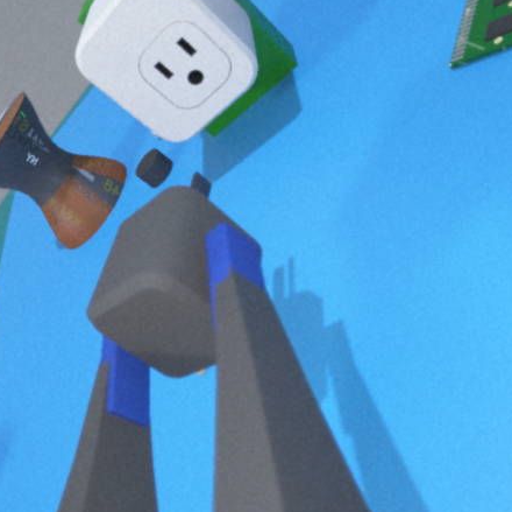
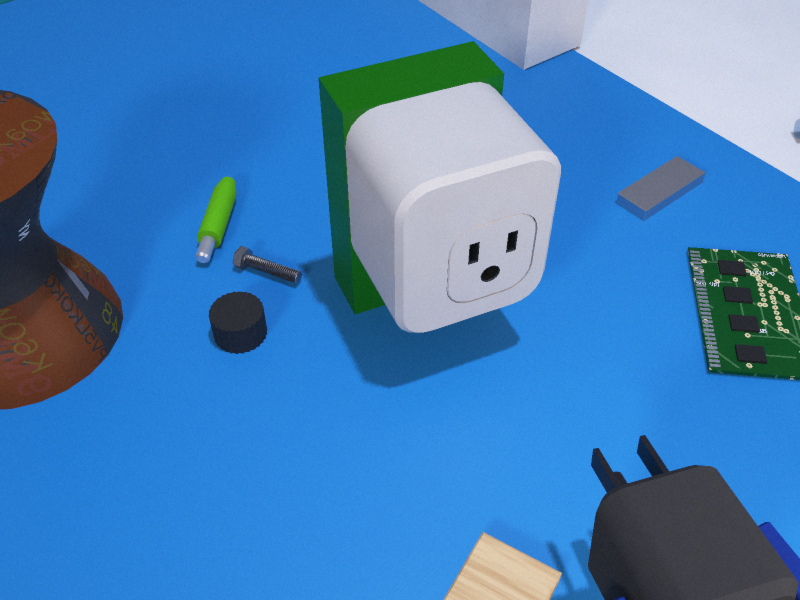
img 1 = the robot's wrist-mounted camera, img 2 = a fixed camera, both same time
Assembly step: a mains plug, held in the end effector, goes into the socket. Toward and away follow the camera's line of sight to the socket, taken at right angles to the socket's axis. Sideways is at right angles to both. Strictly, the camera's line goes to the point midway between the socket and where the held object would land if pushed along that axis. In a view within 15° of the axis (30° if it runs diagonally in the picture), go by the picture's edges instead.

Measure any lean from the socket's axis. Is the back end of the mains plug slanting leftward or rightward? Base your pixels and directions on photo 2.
It slants leftward.
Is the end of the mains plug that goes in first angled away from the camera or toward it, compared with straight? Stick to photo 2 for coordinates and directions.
away
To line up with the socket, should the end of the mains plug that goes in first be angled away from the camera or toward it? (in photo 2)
toward
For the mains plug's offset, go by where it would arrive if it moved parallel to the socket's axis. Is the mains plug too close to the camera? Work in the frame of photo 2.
No.
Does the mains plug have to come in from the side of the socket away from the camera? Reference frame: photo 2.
Yes
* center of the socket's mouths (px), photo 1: [184, 67]
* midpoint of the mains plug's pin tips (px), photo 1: [200, 199]
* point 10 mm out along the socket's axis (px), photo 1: [184, 80]
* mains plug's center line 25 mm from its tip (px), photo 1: [185, 258]
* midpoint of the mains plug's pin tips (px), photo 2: [615, 462]
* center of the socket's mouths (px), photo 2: [491, 259]
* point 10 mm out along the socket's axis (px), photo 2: [507, 281]
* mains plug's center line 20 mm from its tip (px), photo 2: [653, 525]
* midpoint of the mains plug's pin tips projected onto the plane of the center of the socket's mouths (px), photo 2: [487, 280]
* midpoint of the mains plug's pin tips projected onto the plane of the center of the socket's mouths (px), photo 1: [199, 83]
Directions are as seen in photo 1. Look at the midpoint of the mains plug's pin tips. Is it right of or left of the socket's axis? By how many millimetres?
5.8 mm right
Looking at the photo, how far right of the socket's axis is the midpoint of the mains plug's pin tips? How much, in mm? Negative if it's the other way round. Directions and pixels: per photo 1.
5.8
